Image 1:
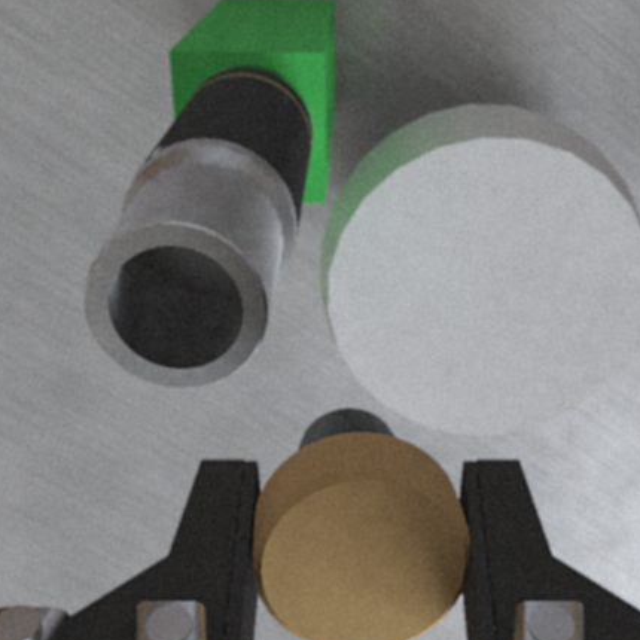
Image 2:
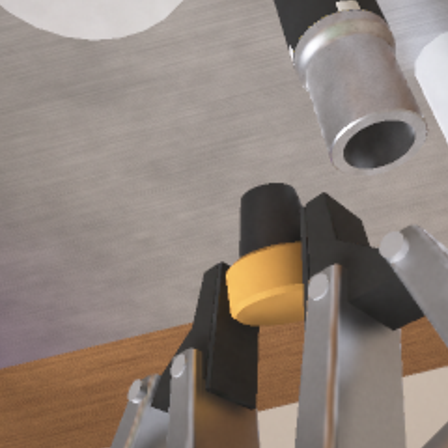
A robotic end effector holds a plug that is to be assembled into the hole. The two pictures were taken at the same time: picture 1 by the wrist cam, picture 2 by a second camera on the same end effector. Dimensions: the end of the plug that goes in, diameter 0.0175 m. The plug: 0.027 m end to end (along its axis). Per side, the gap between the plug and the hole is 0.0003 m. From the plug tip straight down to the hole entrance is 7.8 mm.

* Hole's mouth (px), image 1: (175, 309)
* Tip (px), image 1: (347, 451)
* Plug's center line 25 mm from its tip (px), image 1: (362, 559)
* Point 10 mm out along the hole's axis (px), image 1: (162, 342)
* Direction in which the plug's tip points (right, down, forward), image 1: [-0.08, -0.40, 0.91]
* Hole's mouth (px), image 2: (379, 145)
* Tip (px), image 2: (268, 197)
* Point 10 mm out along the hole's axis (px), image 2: (391, 178)
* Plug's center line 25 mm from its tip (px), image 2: (288, 300)
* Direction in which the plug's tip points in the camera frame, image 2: [-0.18, -0.85, 0.49]
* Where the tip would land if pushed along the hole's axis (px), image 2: (262, 171)
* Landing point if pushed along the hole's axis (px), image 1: (348, 422)
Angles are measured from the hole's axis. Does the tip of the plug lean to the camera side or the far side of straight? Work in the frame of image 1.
It leans to the far side, by 5°.
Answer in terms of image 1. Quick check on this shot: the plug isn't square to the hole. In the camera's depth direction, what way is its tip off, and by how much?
Away from the camera, 5°
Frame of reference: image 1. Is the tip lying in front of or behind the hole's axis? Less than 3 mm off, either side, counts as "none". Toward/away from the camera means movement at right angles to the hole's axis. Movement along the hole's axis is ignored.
Behind
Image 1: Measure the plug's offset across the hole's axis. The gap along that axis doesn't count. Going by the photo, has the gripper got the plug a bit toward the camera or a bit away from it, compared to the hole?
A bit away from the camera, 12 mm.
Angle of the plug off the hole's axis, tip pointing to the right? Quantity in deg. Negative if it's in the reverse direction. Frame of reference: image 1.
-4
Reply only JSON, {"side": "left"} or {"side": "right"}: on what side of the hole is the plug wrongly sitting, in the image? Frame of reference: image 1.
{"side": "right"}
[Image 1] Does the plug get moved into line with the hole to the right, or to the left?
left
